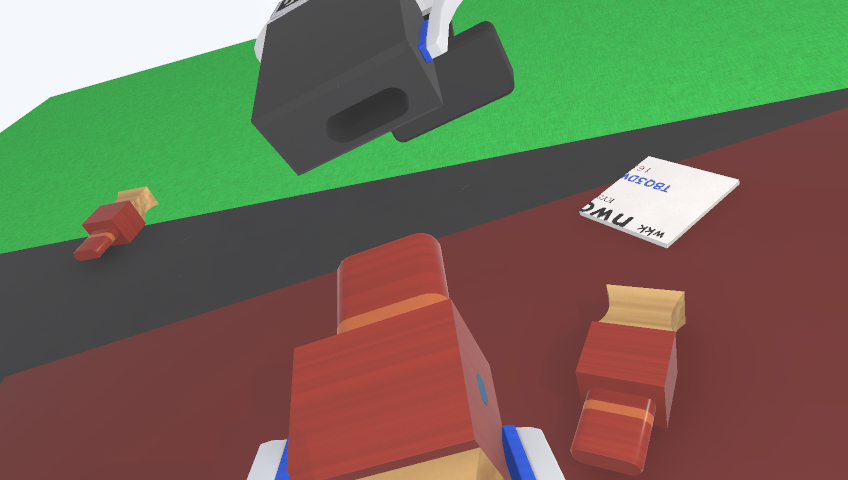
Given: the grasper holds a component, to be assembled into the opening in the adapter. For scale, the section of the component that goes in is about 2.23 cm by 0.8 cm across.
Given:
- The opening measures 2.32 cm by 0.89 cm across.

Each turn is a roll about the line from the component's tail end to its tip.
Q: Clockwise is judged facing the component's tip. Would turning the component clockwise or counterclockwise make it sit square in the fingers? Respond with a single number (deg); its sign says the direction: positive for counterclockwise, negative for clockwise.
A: 22
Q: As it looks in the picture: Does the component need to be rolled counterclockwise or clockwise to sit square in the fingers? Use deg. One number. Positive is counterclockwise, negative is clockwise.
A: -22
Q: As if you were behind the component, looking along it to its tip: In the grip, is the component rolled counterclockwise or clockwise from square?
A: Counterclockwise
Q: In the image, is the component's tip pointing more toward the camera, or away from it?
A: Away
